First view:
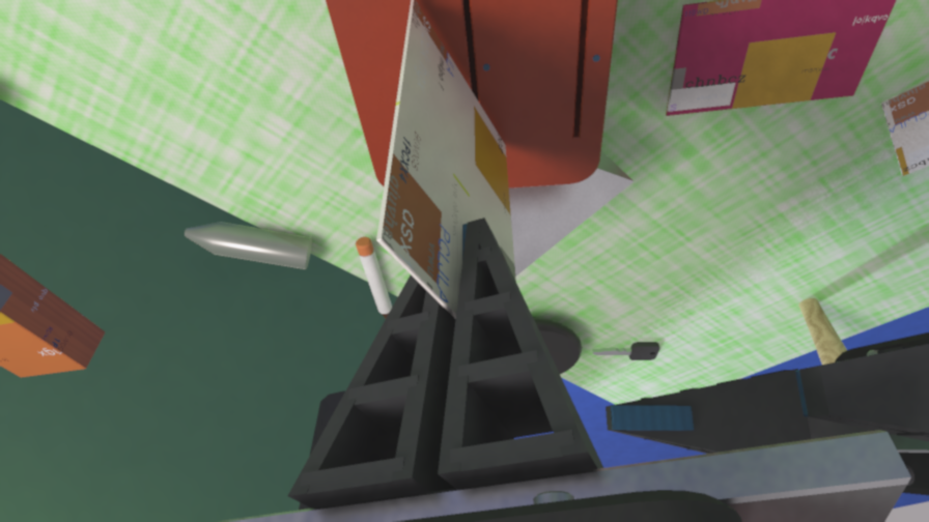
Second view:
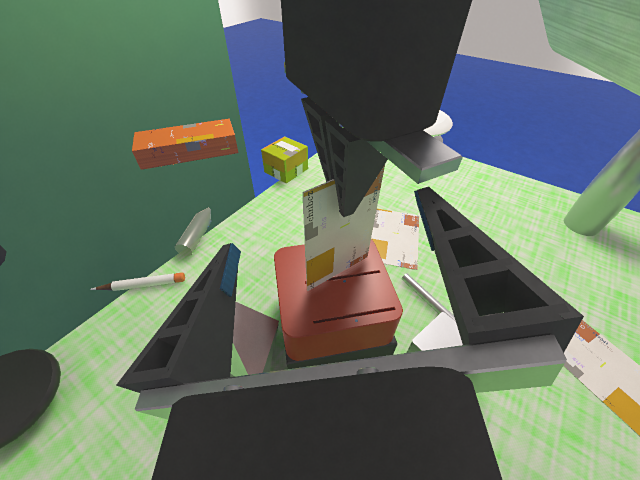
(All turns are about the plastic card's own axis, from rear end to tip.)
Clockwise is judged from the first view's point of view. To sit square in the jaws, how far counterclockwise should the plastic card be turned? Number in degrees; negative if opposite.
-7.2
